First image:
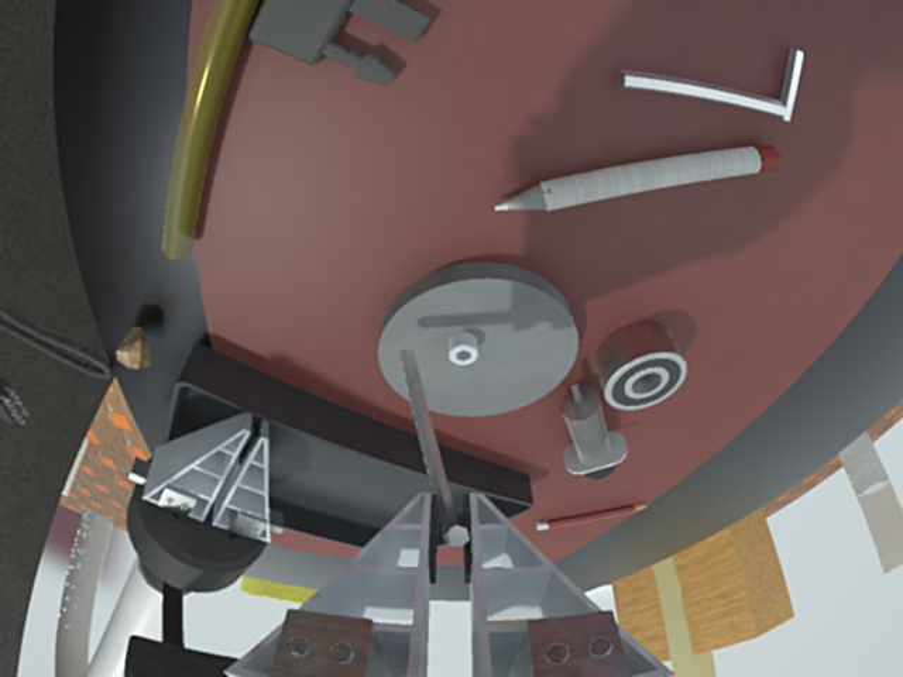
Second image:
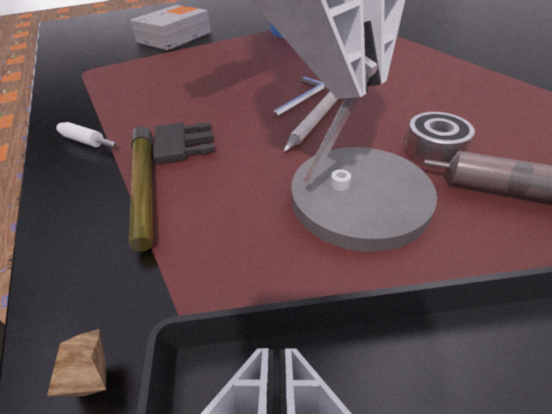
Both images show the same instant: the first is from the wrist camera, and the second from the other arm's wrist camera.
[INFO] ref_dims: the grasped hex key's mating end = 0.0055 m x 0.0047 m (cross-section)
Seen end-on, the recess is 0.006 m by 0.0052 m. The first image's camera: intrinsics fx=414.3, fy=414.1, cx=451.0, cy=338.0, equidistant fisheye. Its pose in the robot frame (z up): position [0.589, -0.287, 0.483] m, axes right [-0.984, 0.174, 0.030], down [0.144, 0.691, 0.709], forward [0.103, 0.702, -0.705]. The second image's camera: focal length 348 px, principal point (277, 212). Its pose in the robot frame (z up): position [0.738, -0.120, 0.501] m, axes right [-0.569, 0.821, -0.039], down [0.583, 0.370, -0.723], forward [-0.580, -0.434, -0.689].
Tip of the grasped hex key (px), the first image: (406, 351)
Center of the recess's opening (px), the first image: (463, 355)
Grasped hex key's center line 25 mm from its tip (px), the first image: (423, 422)
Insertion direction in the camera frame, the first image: [-0.03, -0.71, 0.70]
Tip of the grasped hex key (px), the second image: (307, 180)
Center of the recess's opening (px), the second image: (341, 174)
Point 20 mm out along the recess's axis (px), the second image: (344, 142)
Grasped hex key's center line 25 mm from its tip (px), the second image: (328, 141)
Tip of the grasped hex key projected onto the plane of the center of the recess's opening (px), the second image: (307, 186)
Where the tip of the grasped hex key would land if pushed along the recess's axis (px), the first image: (406, 343)

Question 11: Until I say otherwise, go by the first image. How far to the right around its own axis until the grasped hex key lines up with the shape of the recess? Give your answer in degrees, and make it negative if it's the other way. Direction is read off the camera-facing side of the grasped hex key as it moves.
-6.7

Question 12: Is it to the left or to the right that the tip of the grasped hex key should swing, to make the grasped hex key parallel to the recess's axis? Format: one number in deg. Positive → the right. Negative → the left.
13.4

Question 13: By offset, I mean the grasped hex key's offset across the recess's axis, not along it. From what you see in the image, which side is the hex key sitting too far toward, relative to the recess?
The left

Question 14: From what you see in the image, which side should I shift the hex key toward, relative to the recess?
The right

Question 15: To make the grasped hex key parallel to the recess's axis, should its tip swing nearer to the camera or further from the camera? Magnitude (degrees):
Further, 16.5°

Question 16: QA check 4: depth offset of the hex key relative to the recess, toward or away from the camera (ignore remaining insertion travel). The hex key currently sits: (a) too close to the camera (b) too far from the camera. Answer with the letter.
a
